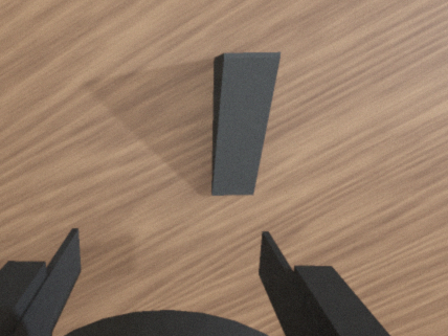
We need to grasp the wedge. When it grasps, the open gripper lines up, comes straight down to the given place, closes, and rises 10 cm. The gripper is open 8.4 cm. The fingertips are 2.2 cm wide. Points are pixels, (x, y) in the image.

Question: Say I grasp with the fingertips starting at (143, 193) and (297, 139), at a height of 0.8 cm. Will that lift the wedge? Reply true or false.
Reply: false
